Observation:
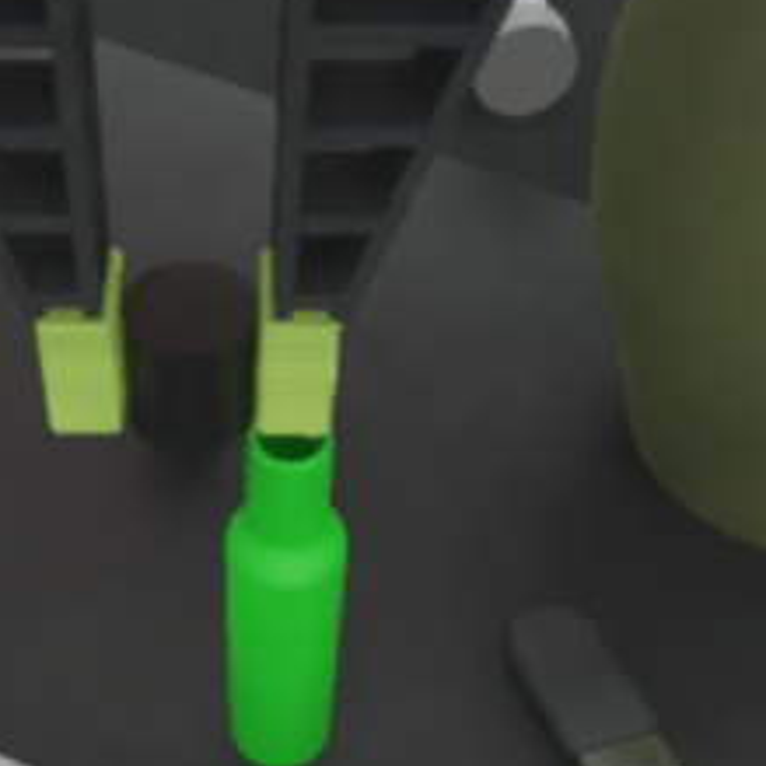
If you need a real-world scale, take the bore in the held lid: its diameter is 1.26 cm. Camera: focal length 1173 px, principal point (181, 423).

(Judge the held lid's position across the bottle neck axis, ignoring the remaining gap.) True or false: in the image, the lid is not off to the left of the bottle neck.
False
